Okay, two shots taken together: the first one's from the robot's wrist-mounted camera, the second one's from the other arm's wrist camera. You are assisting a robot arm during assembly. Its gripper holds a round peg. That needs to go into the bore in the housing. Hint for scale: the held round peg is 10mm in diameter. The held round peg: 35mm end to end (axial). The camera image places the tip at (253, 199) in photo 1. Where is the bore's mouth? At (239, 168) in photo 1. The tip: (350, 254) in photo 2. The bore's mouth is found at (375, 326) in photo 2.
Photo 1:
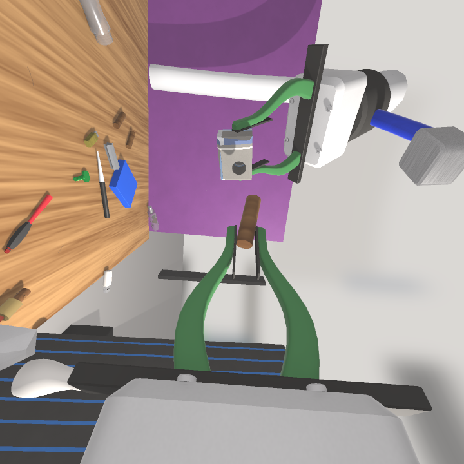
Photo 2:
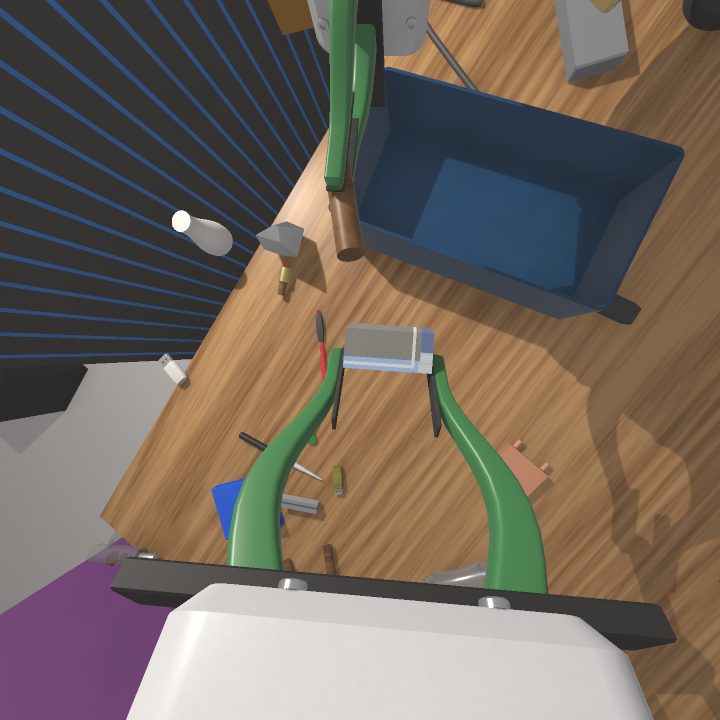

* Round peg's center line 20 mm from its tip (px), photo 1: (248, 223)
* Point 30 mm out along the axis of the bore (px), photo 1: (237, 191)
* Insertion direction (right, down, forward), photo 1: [0.05, -0.70, 0.71]
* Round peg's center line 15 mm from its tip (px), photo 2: (345, 217)
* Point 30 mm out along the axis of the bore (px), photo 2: (380, 249)
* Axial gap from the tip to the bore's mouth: 24 mm
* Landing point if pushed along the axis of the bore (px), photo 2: (346, 321)
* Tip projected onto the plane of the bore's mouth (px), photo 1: (252, 180)

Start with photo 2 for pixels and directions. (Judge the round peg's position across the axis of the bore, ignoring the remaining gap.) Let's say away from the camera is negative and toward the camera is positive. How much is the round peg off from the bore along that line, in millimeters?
+10 mm

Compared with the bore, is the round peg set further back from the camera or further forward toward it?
Further forward

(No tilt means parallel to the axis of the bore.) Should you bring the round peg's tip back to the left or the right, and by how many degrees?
The left, 12°

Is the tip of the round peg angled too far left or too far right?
Too far right

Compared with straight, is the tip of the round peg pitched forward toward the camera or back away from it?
The tip is pitched forward toward the camera.

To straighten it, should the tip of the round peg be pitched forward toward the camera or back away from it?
The tip should be pitched back away from the camera.
